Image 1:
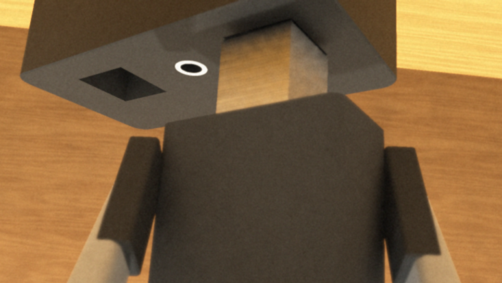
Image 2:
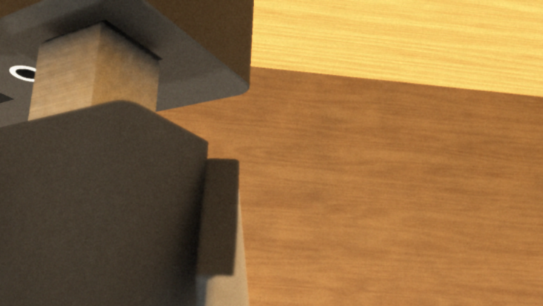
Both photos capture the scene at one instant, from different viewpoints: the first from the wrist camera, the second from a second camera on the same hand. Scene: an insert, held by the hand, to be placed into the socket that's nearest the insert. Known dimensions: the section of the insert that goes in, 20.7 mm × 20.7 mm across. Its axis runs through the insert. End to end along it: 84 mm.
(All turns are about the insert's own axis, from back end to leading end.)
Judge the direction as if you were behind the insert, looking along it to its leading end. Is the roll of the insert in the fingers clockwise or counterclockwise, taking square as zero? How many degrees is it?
31.8 deg counterclockwise
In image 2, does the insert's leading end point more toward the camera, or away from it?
away
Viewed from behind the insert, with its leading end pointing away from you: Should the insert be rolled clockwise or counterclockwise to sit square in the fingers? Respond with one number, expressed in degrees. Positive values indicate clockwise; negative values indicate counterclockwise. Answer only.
31.8
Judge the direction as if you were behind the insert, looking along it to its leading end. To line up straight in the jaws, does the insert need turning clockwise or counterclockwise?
clockwise
